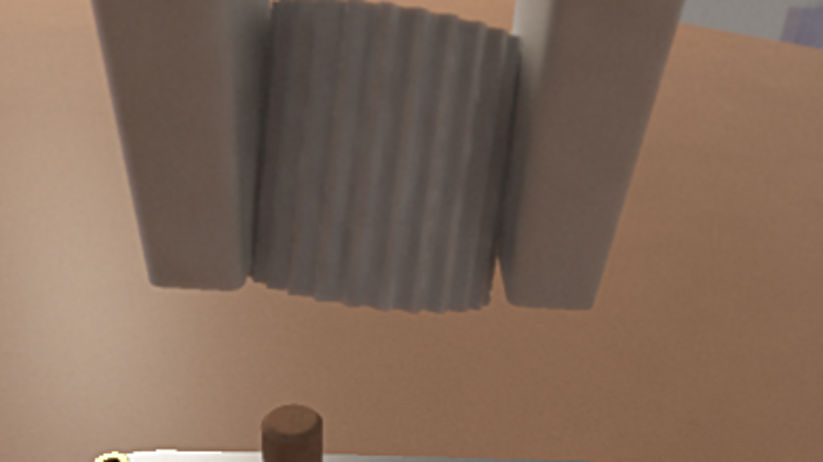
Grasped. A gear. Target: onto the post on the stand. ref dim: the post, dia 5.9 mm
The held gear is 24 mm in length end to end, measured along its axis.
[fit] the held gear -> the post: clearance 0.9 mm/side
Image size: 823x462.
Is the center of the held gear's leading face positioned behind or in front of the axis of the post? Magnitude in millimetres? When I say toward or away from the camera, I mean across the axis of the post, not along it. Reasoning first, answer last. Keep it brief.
Lower end at (370, 284), post at (292, 418)
Gap along the axis ≈ 12.2 mm
Pushed straight on, it lands at (365, 388)
Its miss has a component of 29.9 px away from the viewer
Scale that way ≈ 5.88 px/mm
Offset = 29.9 / 5.88 = 5.1 mm
Answer: Behind, 5.1 mm
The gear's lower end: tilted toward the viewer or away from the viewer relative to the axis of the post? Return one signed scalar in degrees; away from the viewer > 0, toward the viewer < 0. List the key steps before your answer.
If it were straight, the gear would be seen about 63° from end-on
It's seen about 80° from end-on
Its rear end leans 80 - 63 = 17° away from the viewer, so its lower end points toward the viewer
Answer: -17
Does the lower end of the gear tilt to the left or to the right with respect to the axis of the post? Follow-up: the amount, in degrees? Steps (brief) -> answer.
Lower end at (370, 284)
20 mm back along its center line: (396, 72)
If it were straight, that would be at (379, 75)
The difference has a component of 20.9 px to the right
At about 11.36 px/mm, that's 20.9 / 11.36 = 1.8 mm
Its rear end leans asin(1.8 / 20) = 5° that way, so its lower end points to the left
Answer: Left, 5°
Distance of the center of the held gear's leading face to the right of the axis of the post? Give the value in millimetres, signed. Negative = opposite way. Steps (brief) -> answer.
Lower end at (370, 284), post at (292, 418)
Gap along the axis ≈ 12.2 mm
Pushed straight on, it lands at (365, 388)
Its miss has a component of 72.9 px to the right
Scale that way ≈ 10.07 px/mm
Offset = 72.9 / 10.07 = 7.2 mm
Answer: 7.2
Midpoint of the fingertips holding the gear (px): (380, 244)
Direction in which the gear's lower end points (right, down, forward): [-0.14, 0.97, 0.18]
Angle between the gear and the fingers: 21°
